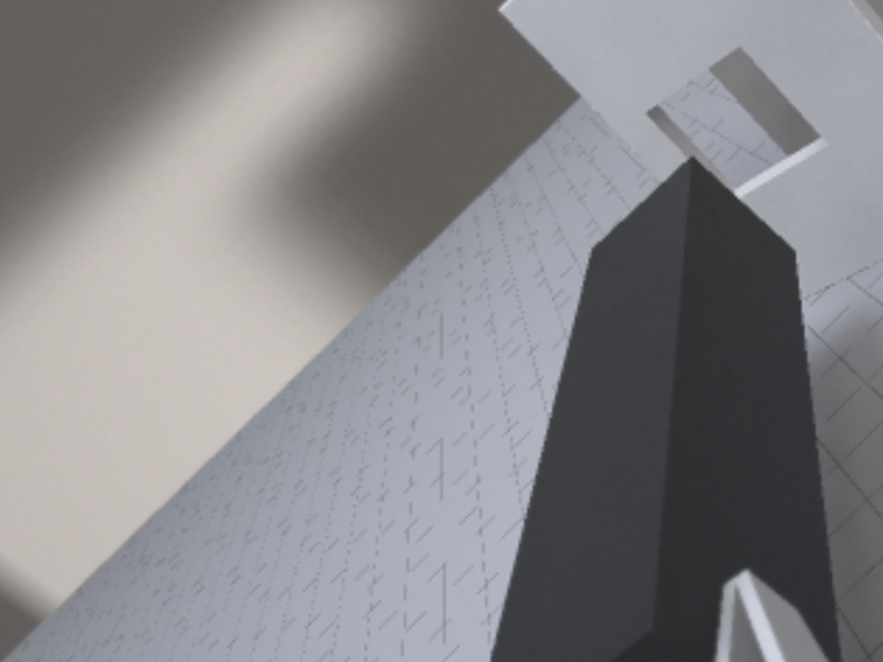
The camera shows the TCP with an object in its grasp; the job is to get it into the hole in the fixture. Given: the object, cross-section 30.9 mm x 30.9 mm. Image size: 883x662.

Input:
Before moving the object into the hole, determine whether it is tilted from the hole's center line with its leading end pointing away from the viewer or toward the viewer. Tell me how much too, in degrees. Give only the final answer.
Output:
16° away

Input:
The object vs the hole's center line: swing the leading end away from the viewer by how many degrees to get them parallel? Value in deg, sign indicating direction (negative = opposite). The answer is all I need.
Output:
-16

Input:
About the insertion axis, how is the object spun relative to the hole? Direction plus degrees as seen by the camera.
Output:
CCW 4°

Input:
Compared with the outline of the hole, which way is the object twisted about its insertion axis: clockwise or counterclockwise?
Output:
It's twisted counterclockwise.

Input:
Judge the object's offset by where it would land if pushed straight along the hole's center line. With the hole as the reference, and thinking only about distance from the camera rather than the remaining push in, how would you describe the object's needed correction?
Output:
Closer to the camera

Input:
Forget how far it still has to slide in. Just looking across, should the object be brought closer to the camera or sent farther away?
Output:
closer

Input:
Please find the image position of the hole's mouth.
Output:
(734, 128)

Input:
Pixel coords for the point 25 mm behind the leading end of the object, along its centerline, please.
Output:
(688, 308)

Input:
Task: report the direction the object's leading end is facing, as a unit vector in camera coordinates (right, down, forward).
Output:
[0.06, -0.42, 0.91]

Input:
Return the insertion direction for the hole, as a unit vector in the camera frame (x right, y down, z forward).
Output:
[0.29, -0.58, 0.76]

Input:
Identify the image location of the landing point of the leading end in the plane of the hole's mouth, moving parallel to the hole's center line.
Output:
(736, 149)

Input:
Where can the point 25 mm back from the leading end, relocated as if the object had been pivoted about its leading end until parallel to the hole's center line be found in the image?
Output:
(659, 327)
